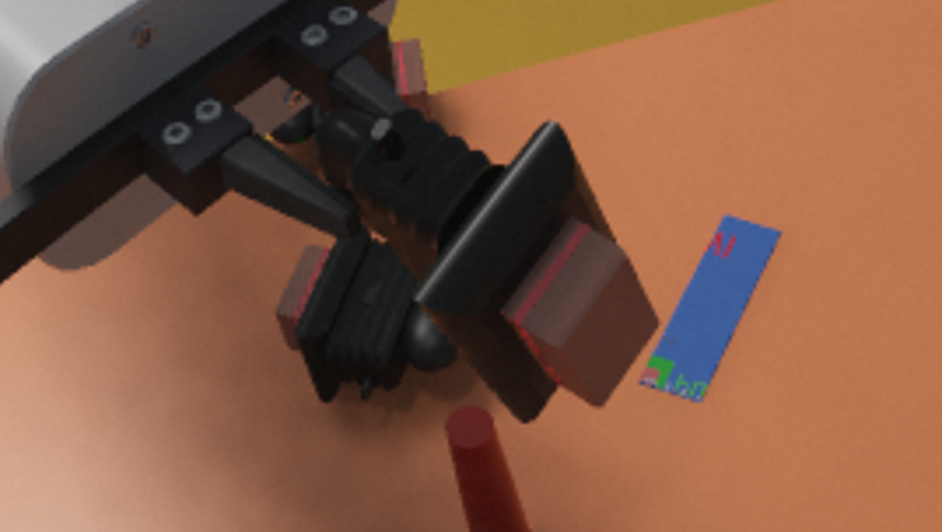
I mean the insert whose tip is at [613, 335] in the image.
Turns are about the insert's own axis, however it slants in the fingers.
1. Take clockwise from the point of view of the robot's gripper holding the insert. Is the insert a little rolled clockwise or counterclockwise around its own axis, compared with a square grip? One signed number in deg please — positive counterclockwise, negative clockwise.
-21
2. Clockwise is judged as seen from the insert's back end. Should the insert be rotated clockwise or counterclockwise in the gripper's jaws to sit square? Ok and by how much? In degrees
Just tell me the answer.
21° counterclockwise
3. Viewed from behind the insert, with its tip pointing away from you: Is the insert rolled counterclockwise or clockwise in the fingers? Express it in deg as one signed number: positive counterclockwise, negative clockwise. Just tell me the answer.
-21
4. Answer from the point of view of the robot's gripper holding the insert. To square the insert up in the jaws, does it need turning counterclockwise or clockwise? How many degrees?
21° counterclockwise
